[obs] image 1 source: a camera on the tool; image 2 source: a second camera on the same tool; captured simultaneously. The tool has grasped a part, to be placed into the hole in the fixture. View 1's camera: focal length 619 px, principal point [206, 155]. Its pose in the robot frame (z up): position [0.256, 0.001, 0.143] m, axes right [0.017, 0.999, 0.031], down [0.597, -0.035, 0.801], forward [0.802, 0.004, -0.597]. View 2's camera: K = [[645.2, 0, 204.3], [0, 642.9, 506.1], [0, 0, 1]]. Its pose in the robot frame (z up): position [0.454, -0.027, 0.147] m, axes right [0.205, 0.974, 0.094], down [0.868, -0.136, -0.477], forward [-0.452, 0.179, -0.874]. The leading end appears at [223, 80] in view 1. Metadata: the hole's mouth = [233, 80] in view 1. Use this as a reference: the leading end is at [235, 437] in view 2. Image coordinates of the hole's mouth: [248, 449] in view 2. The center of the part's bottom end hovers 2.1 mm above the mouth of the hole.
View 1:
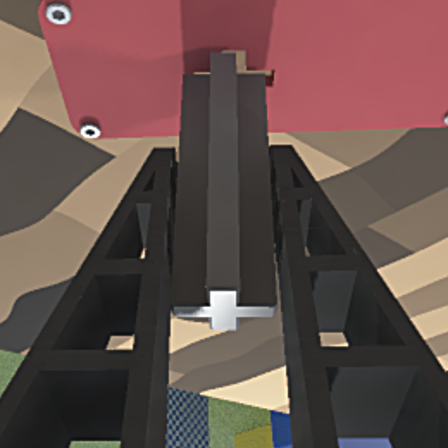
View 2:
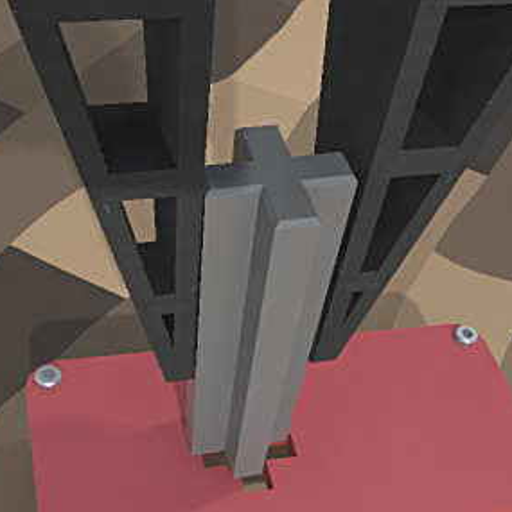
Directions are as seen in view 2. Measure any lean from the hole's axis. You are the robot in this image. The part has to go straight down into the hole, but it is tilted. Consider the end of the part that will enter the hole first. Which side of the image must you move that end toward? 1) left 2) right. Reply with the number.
1

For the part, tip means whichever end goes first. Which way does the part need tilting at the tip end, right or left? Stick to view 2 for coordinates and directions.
Left

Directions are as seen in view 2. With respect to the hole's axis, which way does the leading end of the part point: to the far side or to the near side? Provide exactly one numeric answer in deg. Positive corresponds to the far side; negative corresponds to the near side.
1

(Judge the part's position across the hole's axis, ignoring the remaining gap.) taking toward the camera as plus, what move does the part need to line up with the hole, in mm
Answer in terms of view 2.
+1 mm

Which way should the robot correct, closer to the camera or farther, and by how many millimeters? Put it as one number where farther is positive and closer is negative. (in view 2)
-1 mm

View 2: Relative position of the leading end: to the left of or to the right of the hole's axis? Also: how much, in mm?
4 mm left
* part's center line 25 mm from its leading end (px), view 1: [223, 155]
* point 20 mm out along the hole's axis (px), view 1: [238, 137]
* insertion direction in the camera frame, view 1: [-0.03, -0.80, 0.60]
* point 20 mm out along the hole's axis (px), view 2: [263, 394]
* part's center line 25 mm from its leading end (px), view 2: [246, 363]
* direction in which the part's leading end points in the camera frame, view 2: [-0.05, 0.47, 0.88]
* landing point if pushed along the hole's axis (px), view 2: [233, 442]
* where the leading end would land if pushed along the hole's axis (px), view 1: [223, 74]
